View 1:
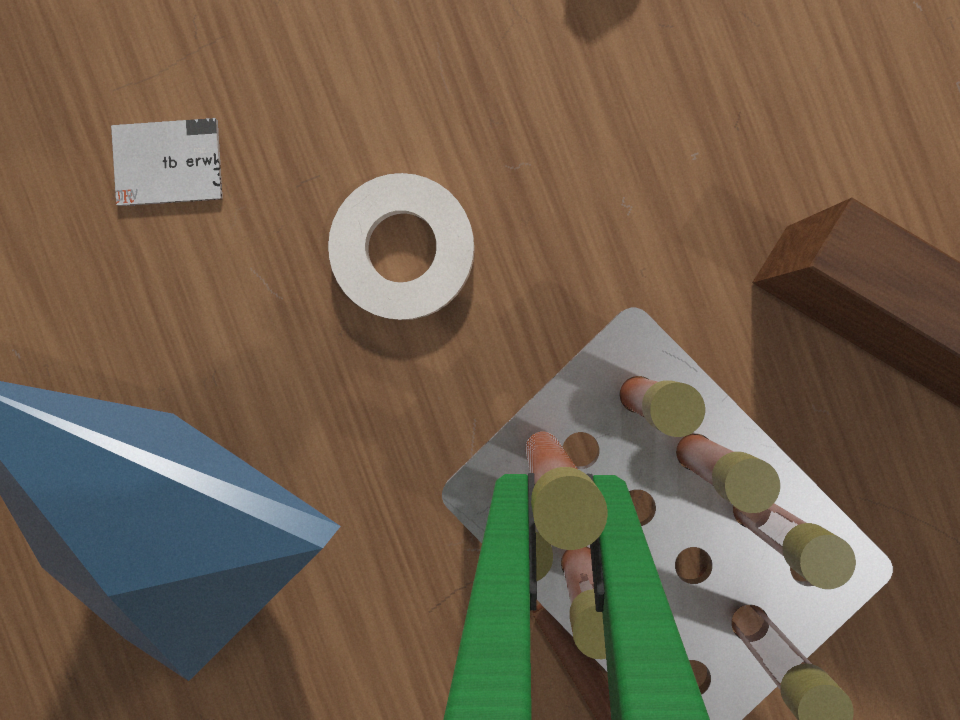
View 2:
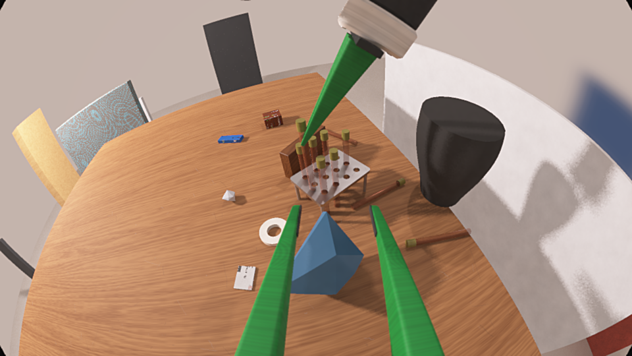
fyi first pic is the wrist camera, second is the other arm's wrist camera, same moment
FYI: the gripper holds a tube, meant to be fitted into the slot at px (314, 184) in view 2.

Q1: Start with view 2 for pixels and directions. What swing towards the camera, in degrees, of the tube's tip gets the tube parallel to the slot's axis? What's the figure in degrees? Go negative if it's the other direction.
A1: -1
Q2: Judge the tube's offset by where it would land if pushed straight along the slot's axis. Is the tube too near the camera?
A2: Yes
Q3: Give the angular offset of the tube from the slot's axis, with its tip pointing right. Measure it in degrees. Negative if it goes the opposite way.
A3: 1
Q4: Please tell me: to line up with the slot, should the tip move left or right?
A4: right
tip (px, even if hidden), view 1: (542, 448)
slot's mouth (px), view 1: (580, 450)
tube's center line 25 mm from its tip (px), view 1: (547, 458)
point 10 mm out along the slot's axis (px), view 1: (583, 455)
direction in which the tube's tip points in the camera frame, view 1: [0.03, 0.01, 1.00]
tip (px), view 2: (313, 188)
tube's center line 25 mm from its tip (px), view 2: (310, 174)
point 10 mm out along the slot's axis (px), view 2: (313, 178)
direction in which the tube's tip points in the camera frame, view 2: [0.13, 0.73, 0.67]
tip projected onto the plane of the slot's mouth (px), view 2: (313, 189)
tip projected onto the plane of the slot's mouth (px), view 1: (542, 447)
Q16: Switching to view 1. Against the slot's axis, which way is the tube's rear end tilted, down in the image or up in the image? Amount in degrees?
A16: 1° up
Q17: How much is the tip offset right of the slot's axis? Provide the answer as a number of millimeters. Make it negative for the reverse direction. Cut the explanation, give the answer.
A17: -9.6
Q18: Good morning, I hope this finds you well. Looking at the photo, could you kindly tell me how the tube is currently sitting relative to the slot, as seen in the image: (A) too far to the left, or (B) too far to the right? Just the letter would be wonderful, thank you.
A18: A
